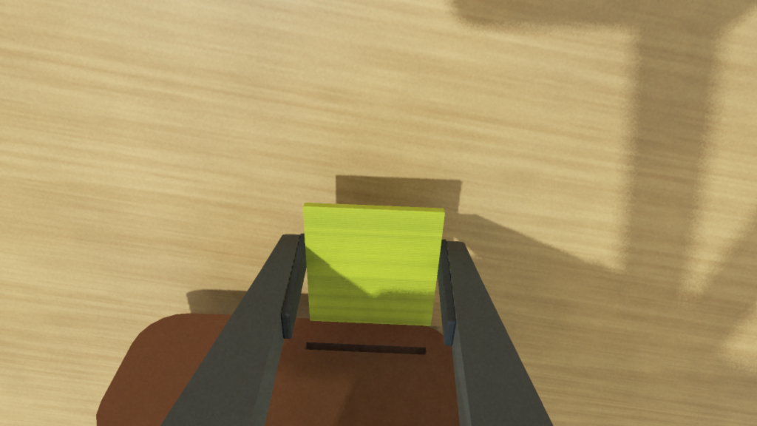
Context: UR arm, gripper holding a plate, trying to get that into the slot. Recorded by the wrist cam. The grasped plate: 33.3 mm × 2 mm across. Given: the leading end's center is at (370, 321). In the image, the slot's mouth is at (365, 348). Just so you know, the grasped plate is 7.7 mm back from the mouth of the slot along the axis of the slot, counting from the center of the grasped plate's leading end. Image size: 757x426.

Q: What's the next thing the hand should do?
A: Shift the plate 1.1 mm left and 3.1 mm towards the camera. Then push it straight in.
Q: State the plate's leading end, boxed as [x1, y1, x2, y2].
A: [310, 315, 430, 326]
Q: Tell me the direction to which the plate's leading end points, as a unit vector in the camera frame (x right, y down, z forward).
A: [-0.03, 0.82, 0.57]
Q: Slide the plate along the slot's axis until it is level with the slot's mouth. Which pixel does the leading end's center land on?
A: (369, 339)
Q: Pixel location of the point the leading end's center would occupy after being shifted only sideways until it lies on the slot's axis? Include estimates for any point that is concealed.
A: (366, 329)
